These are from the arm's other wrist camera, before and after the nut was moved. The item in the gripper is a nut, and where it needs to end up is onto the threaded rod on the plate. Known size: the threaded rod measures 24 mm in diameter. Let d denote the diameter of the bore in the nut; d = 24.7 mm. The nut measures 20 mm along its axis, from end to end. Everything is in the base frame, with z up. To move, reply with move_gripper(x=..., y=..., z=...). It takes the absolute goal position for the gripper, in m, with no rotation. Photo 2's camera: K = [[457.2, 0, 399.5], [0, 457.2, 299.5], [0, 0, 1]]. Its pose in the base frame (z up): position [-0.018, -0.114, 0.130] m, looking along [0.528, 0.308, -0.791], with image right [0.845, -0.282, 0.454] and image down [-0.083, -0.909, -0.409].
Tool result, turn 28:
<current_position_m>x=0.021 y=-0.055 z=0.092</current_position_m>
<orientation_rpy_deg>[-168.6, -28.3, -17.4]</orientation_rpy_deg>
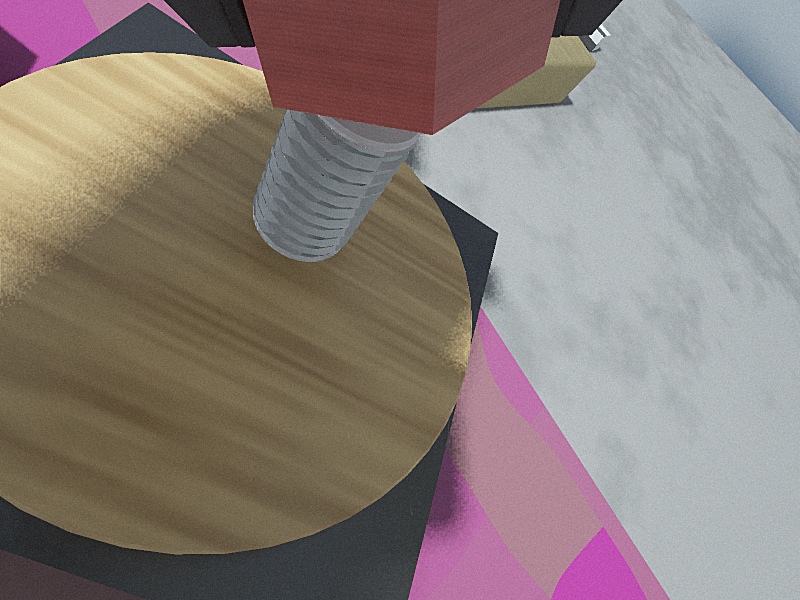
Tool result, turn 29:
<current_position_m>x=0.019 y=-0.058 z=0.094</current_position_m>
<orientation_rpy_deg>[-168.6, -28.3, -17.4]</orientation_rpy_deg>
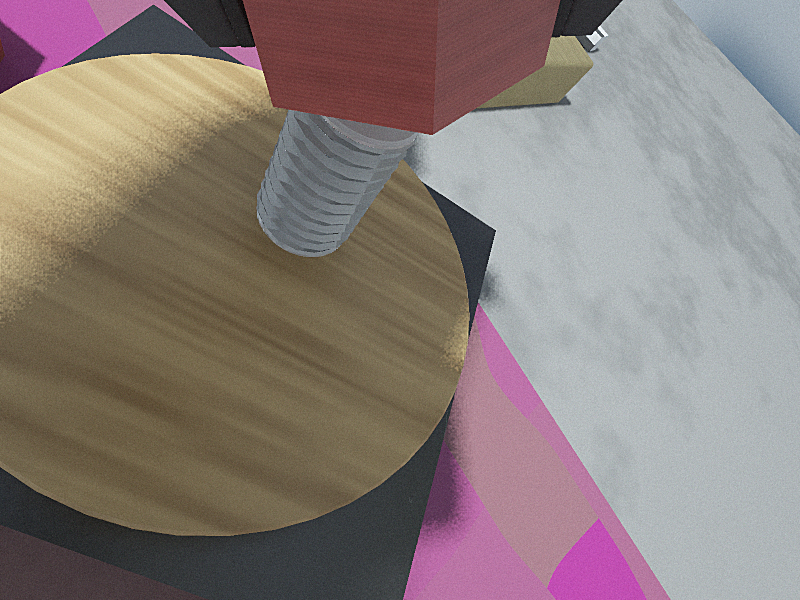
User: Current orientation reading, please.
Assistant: [-168.6, -28.3, -17.4]
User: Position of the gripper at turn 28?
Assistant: x=0.021 y=-0.055 z=0.092
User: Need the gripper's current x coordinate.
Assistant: 0.019 m
